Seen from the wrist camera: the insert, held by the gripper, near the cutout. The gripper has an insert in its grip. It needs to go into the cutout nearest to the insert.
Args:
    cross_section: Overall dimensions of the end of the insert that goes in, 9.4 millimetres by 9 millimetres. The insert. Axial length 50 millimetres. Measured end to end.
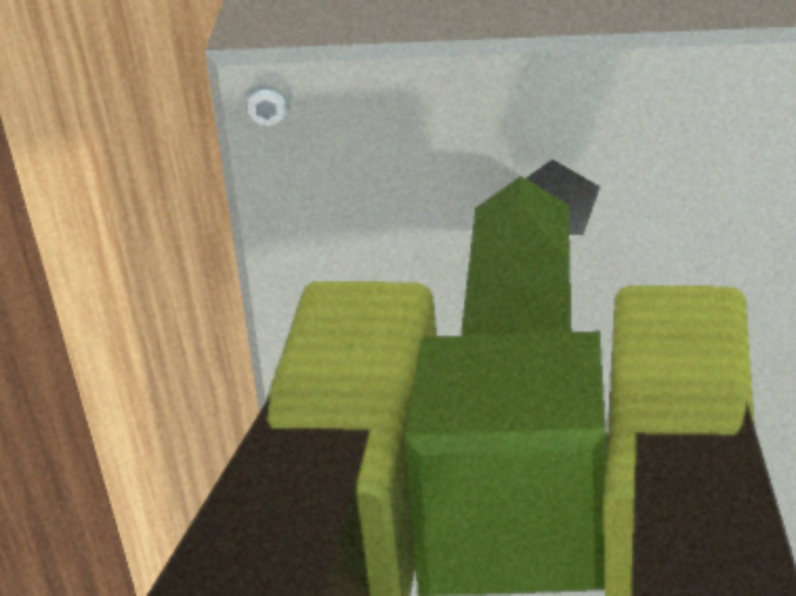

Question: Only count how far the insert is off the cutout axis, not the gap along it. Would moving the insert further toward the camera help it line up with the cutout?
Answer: No
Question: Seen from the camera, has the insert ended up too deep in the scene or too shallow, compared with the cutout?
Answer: Too shallow
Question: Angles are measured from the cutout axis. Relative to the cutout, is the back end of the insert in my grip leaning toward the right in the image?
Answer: No
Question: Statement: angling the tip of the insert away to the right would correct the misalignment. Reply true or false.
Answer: false
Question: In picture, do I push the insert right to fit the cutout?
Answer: Yes
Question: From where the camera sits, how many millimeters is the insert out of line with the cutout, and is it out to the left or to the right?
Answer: 3.3 mm, to the left
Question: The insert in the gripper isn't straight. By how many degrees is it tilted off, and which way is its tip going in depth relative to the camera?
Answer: 6°, tip away from the camera
